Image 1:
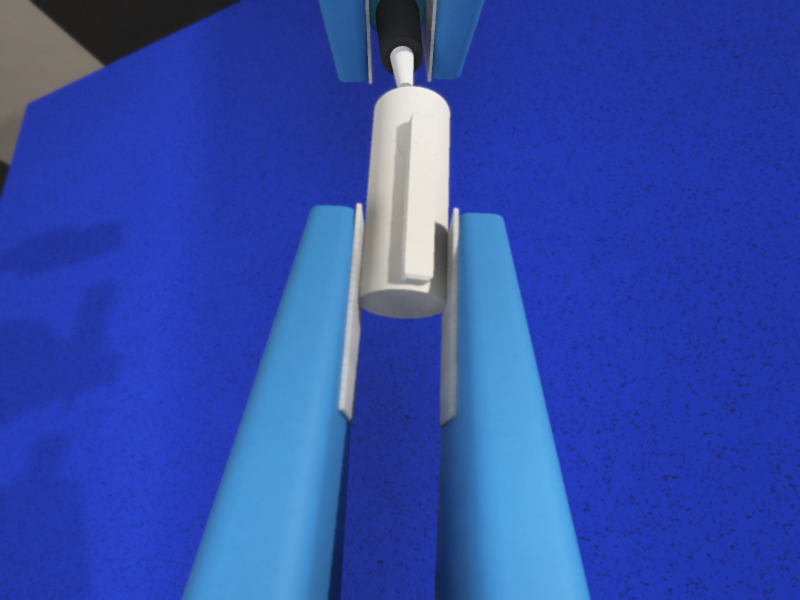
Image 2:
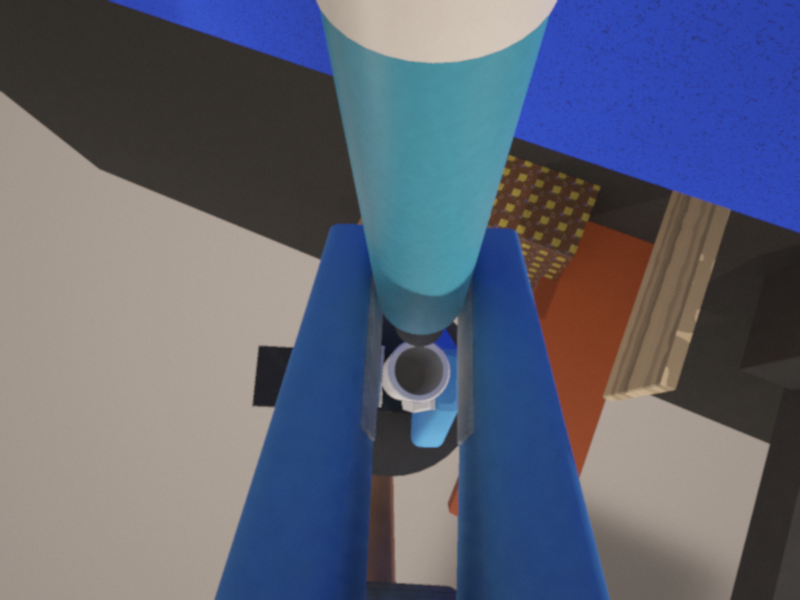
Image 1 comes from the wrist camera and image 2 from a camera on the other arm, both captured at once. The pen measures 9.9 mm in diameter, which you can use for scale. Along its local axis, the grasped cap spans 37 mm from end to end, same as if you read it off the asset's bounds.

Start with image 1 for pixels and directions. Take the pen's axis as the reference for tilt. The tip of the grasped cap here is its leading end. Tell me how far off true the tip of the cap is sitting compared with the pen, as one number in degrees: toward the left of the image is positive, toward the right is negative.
-7°
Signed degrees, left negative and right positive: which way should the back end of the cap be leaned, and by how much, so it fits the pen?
+7°
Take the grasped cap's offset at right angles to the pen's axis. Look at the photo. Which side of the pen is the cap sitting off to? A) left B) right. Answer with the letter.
B
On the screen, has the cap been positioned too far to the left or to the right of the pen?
It has been positioned too far to the right.
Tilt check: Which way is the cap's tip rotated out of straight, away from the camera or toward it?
The tip is rotated 8° toward the camera.
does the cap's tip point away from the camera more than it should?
no
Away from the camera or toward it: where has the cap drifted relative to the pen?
Toward it
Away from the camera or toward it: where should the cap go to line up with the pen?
Away from it
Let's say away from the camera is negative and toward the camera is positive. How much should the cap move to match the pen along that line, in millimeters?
-4.1 mm
